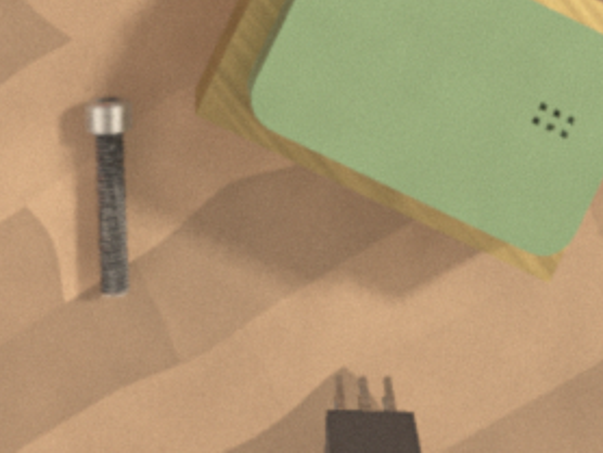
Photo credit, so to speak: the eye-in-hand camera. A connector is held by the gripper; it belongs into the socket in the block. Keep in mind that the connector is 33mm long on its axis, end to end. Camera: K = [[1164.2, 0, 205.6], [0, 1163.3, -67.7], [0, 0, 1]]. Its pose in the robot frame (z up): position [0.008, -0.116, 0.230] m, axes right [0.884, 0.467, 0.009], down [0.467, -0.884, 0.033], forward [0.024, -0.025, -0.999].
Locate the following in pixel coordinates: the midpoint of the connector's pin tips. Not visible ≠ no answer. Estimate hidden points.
(362, 388)
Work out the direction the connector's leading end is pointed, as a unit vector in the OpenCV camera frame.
[0.03, -0.31, 0.95]
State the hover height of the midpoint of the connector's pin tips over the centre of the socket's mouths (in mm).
68.1 mm
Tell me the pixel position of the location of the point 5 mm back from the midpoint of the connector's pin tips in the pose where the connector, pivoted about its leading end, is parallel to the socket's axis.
(369, 409)
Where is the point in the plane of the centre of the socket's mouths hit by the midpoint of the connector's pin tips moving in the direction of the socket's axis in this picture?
(302, 212)
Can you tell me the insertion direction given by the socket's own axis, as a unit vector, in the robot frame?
[0.00, 0.00, -1.00]
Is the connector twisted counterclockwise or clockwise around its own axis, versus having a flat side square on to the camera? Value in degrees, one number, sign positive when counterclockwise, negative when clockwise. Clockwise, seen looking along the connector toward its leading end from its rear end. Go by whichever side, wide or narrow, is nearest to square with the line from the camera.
-9
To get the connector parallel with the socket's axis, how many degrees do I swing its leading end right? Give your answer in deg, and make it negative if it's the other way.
-2
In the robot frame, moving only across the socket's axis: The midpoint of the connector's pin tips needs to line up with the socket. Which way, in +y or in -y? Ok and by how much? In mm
+y, 32.4 mm
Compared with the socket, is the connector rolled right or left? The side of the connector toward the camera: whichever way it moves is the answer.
Left
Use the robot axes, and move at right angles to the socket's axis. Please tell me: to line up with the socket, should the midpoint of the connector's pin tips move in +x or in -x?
+x
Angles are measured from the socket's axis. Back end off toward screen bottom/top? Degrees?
Toward screen bottom, 16°
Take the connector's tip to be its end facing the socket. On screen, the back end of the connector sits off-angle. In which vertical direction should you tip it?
Up
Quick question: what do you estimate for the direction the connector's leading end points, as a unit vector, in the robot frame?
[-0.09, 0.26, -0.96]
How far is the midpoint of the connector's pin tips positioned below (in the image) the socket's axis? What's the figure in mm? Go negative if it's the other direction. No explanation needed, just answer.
15.0
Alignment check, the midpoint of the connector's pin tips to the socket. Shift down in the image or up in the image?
Up
